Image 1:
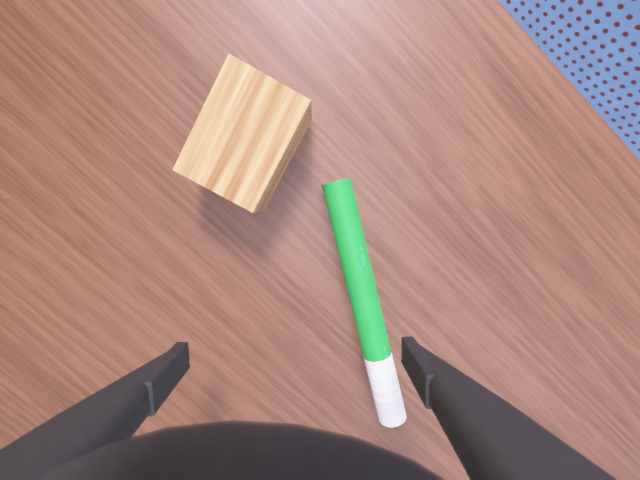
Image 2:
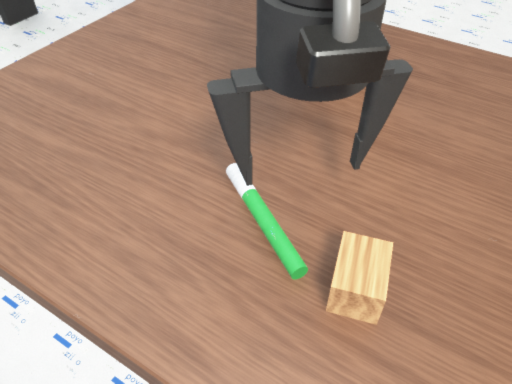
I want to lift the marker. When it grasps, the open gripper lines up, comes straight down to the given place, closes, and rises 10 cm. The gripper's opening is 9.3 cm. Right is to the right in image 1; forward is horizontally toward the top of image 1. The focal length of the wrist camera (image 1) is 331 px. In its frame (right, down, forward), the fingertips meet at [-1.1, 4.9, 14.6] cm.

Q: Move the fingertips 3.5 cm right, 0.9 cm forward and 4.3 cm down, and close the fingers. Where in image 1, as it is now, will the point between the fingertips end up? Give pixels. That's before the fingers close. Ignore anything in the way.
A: [361, 302]

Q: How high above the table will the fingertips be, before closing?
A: 0.5 cm

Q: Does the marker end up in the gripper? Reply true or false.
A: true
